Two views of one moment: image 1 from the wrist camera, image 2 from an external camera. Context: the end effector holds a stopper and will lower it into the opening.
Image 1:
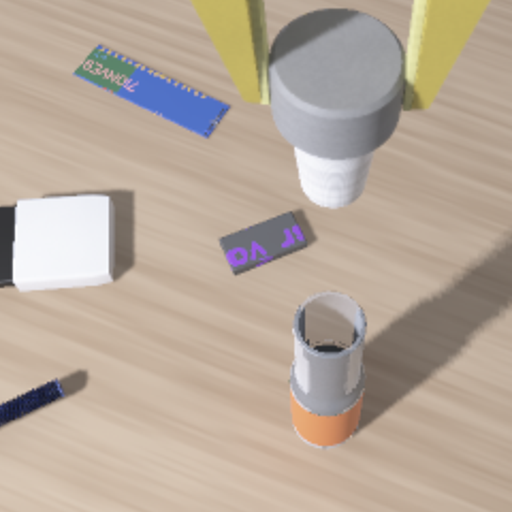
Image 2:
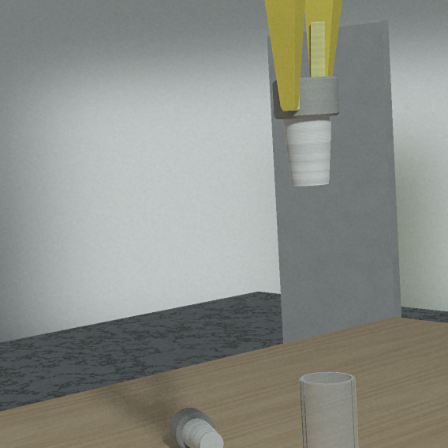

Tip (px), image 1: [333, 179]
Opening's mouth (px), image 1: [330, 323]
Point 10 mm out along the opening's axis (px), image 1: [330, 309]
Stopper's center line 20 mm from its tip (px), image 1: [335, 123]
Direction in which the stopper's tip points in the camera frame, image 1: [-0.06, 0.43, 0.90]
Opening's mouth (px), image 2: [327, 377]
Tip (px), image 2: [310, 184]
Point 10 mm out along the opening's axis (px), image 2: [325, 351]
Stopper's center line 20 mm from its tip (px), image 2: [307, 130]
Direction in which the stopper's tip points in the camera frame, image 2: [0.07, 0.99, 0.08]
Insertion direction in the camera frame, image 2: [0.07, 0.99, 0.08]
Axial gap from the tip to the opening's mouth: 7.25 cm
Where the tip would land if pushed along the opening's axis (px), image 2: [320, 377]
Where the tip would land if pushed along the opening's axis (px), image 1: [327, 315]
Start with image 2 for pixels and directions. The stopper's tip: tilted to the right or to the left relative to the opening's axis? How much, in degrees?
0 degrees
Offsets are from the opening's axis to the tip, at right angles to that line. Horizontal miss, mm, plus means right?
-2.6 mm
